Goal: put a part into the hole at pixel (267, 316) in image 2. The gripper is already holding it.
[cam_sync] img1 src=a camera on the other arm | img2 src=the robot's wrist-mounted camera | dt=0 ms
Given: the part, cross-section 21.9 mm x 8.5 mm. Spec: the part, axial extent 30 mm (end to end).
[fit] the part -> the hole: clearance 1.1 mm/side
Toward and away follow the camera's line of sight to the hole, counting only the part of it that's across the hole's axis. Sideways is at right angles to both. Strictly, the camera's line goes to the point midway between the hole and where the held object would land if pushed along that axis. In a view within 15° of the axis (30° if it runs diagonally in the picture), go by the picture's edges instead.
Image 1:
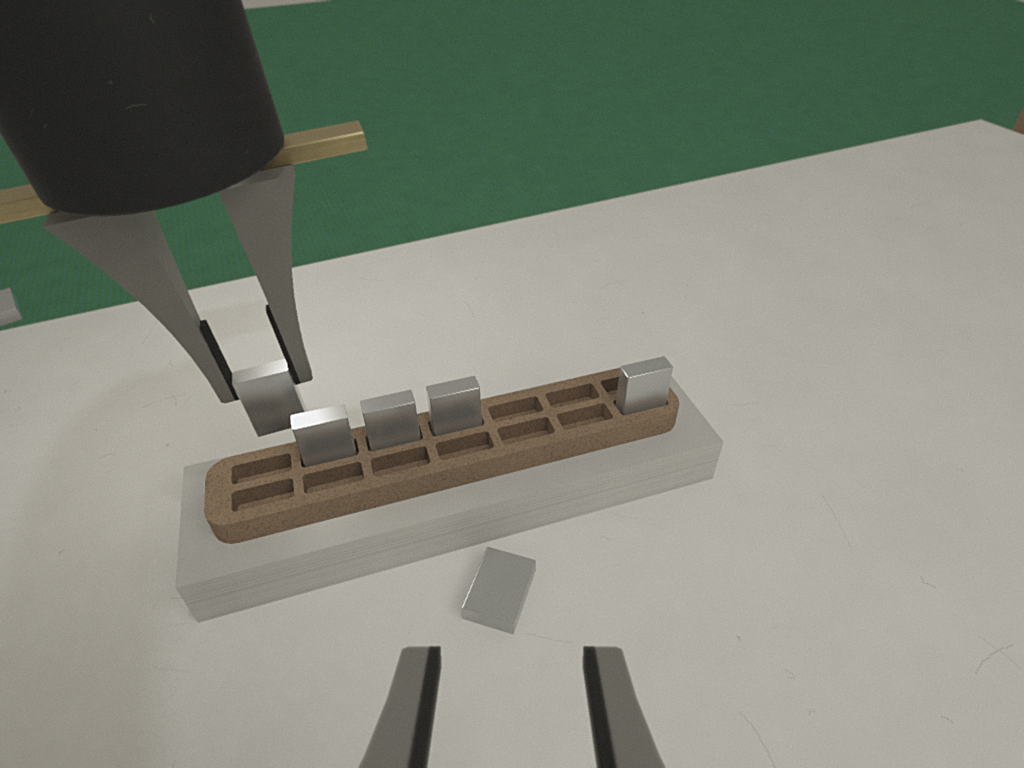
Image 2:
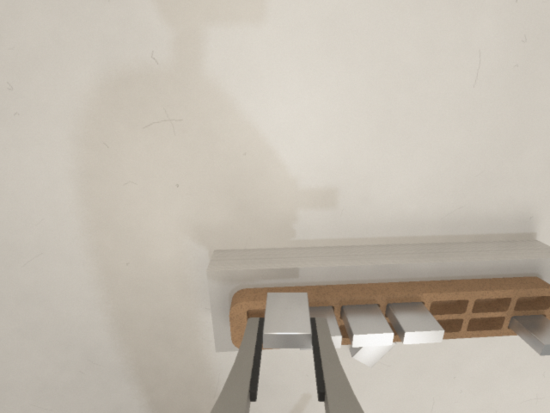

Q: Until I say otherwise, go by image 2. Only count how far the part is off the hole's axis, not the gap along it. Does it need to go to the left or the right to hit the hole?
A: left
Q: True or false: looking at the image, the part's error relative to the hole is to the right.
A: True
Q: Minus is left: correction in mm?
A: -11.8 mm
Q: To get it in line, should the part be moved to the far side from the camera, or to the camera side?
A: To the far side from the camera, 16.7 mm.
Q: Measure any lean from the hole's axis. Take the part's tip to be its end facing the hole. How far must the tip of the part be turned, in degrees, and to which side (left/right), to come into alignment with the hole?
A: 4 degrees, left
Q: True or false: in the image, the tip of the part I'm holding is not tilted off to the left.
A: True
